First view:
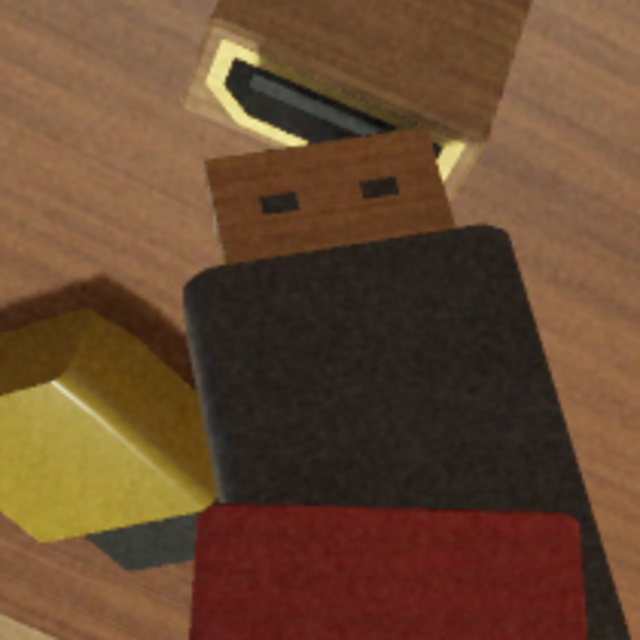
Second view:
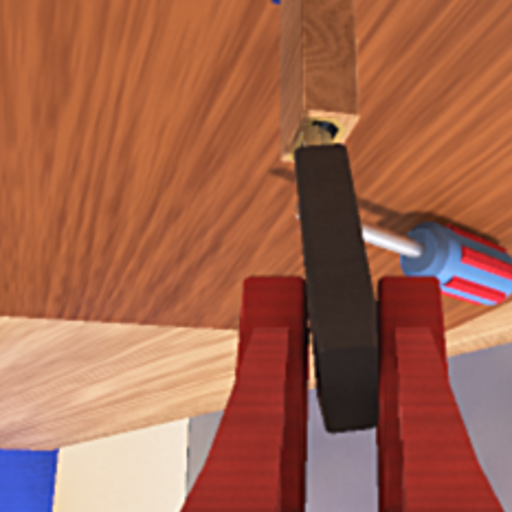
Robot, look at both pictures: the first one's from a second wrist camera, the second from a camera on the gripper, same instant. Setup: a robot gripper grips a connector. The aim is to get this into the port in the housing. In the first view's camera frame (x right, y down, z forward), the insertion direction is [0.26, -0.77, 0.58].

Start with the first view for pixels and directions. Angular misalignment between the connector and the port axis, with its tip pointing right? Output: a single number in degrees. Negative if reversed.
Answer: -28
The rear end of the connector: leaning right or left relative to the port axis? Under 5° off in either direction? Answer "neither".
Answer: right
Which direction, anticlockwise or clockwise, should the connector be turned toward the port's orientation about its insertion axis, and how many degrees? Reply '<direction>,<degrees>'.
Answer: clockwise,16
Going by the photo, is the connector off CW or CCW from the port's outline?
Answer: It's off 16° CCW.
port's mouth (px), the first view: (329,124)
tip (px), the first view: (315,161)
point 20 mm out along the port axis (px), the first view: (234,370)
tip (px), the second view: (318,158)
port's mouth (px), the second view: (317,140)
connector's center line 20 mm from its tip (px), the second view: (329,240)
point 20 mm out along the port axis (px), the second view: (319,254)
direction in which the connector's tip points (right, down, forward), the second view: [-0.11, -0.63, 0.77]
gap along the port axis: 3.3 mm
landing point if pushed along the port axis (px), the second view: (317,140)
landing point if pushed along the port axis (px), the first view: (329,124)
